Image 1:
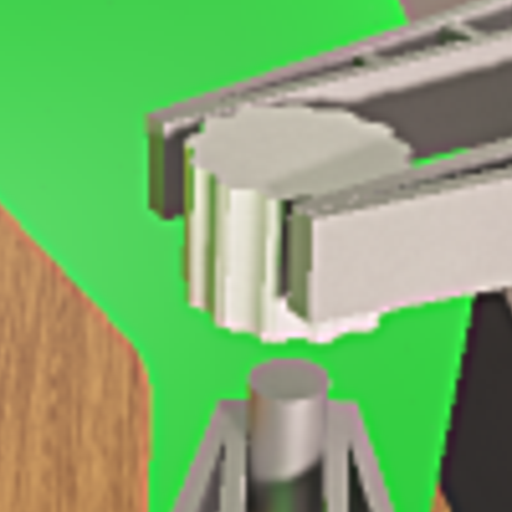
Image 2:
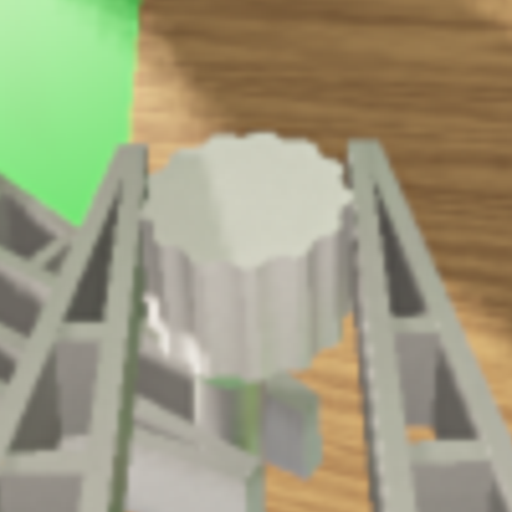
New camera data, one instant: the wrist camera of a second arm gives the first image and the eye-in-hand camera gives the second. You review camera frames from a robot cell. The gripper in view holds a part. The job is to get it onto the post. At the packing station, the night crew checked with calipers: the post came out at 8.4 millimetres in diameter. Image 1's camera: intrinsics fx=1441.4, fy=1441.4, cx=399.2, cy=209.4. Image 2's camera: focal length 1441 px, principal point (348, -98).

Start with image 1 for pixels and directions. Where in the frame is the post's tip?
(288, 378)
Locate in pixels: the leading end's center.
(291, 284)
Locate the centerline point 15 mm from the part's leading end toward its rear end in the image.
(300, 151)
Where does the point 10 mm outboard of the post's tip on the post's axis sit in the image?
(291, 294)
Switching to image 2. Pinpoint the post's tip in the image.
(230, 360)
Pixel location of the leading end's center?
(251, 306)
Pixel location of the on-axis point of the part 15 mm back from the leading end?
(245, 197)
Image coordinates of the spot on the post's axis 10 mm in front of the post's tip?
(229, 292)
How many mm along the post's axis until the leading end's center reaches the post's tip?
9.5 mm
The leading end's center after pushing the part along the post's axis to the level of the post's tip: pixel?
(251, 371)
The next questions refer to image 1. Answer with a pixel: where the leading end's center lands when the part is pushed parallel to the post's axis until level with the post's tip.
(289, 363)
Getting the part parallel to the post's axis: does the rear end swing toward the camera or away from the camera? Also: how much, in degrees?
away, 2°
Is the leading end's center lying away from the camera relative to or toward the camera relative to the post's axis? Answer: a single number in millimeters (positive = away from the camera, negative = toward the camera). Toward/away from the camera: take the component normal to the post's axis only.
3.0
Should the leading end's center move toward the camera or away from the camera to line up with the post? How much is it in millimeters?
toward, 3.0 mm
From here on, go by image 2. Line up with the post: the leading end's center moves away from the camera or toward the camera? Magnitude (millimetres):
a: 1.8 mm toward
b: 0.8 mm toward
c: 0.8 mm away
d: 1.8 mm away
d
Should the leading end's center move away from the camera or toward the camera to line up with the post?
away
